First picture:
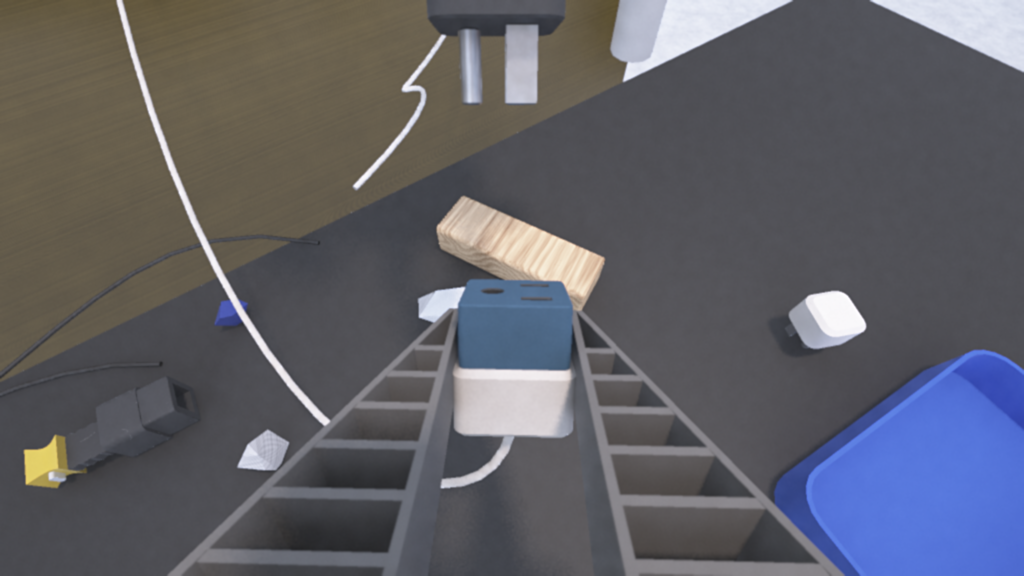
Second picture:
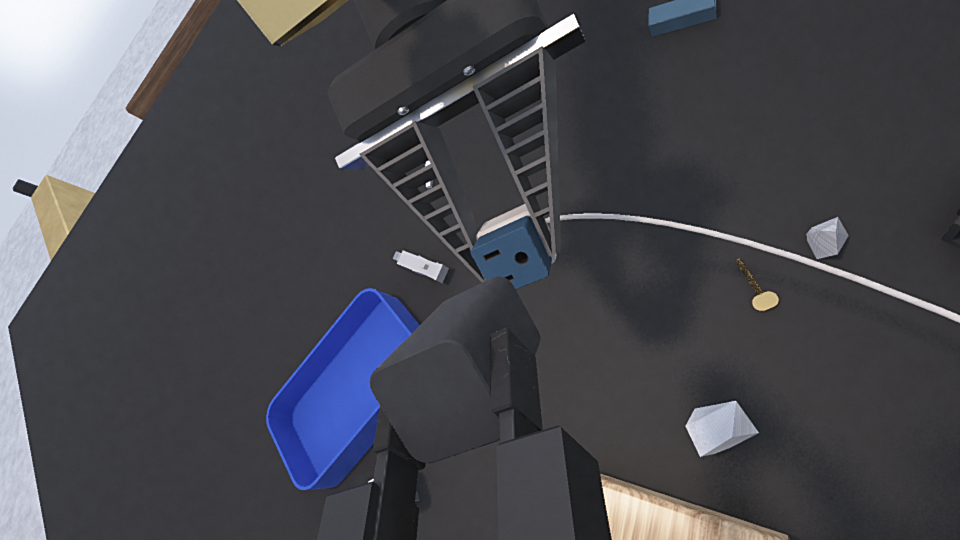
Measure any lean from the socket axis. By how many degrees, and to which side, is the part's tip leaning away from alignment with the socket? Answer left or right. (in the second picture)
5 degrees, right

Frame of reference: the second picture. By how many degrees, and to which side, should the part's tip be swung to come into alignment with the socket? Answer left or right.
5 degrees, left

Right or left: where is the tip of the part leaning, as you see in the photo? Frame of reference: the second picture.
right

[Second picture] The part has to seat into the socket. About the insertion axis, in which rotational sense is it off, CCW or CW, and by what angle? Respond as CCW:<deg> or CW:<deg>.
CCW:3

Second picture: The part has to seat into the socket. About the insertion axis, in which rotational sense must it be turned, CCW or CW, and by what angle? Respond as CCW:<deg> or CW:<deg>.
CW:3

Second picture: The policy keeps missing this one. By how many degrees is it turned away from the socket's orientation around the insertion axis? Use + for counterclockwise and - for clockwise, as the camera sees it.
3°

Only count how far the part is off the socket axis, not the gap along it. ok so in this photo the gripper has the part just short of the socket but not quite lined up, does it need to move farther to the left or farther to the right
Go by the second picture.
farther to the left

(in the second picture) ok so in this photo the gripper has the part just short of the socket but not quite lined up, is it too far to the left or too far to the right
too far to the right

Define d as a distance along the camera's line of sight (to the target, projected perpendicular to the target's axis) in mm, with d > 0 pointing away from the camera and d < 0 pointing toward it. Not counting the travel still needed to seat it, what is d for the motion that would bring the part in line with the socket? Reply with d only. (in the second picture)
3.9

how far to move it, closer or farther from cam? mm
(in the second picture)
farther, 3.9 mm

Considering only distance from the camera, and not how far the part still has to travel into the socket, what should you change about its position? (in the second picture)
Move it farther from the camera

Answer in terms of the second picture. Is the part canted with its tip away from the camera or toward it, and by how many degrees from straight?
Tip away from the camera, 6°

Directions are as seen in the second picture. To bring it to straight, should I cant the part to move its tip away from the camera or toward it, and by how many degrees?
Tip toward the camera, 6°
